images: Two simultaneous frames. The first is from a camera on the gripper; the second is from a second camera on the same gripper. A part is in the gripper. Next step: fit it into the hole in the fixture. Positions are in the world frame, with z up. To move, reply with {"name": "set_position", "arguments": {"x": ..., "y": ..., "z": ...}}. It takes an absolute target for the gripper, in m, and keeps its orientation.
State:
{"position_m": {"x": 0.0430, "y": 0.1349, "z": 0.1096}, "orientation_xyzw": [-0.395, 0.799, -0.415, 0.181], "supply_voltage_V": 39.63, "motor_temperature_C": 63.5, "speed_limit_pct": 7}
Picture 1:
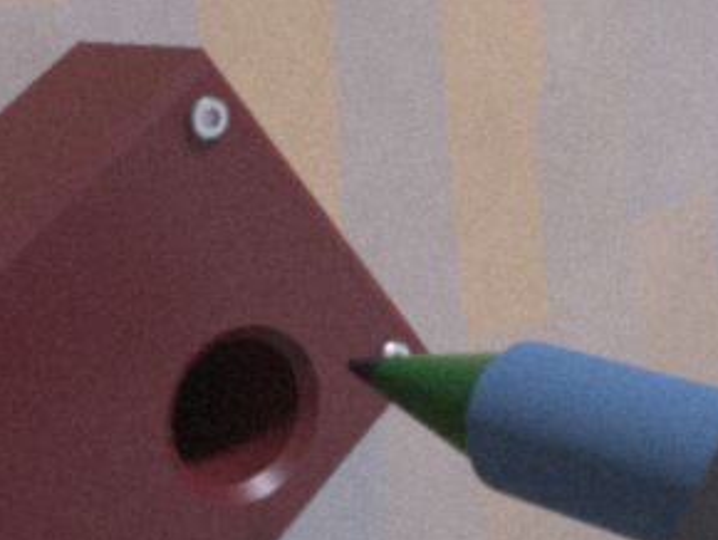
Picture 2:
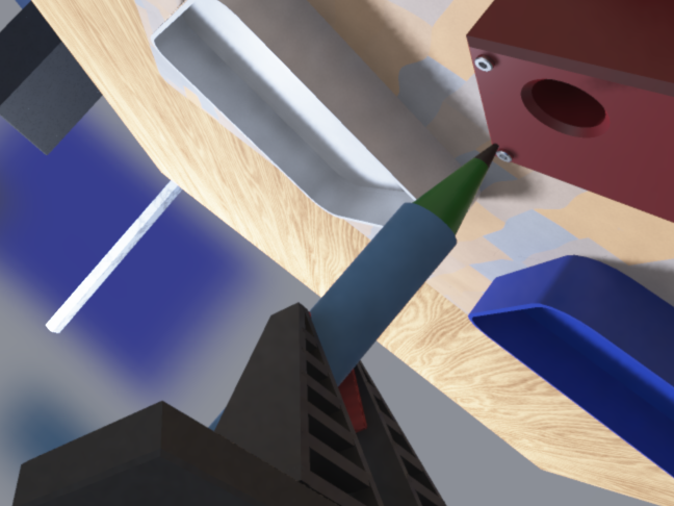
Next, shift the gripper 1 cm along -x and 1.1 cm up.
{"name": "set_position", "arguments": {"x": 0.0330, "y": 0.1349, "z": 0.1206}}
